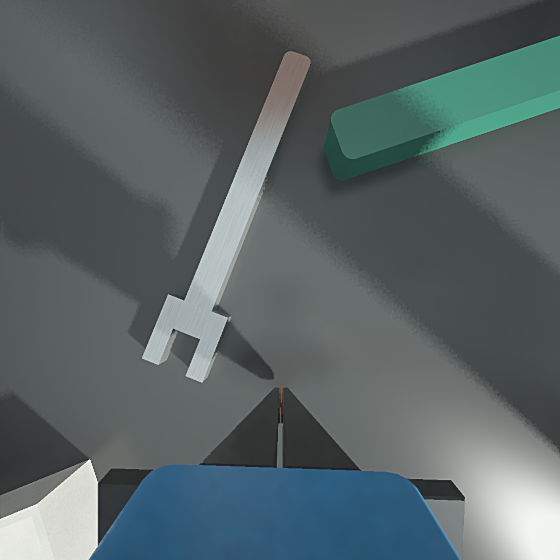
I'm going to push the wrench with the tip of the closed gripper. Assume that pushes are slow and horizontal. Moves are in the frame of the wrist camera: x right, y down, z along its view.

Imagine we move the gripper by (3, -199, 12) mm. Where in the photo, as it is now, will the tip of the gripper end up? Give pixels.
(285, 58)

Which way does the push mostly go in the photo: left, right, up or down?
up

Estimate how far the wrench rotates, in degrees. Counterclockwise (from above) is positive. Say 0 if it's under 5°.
8

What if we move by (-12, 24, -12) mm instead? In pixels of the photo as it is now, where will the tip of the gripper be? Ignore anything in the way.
(258, 449)

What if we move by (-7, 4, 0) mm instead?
(269, 398)

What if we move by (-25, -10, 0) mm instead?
(237, 373)

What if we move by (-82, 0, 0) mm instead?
(135, 390)

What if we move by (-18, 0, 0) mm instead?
(250, 390)
